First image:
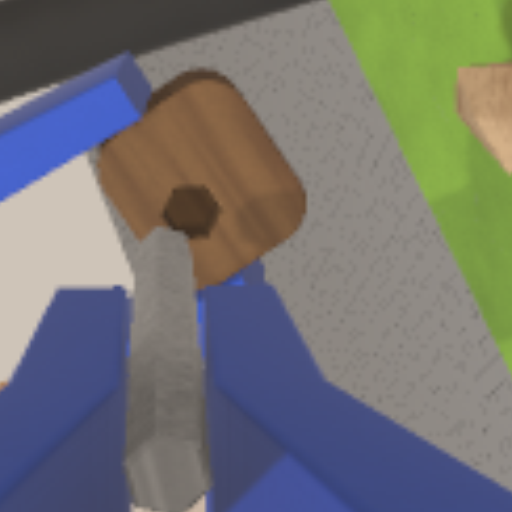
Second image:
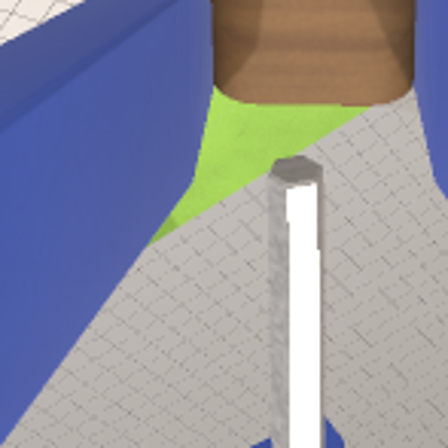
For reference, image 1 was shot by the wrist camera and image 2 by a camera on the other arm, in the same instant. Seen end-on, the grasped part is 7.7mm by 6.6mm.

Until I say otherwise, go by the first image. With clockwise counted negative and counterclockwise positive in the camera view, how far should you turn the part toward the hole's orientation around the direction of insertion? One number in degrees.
+19.5°

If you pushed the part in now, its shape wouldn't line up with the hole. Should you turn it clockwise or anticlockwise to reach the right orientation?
Turn it anticlockwise.

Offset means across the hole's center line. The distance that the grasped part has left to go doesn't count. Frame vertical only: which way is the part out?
Toward the bottom

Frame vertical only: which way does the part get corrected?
Toward the top

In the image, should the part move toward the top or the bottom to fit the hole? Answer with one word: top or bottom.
top

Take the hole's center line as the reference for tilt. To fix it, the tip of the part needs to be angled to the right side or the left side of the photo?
It needs to be angled to the left side.

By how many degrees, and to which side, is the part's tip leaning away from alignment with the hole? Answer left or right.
2.2 degrees, right

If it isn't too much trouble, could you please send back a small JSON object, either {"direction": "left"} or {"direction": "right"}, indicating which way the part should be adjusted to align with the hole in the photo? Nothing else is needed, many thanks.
{"direction": "right"}

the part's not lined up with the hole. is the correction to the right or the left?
to the right

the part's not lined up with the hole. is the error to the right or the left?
to the left
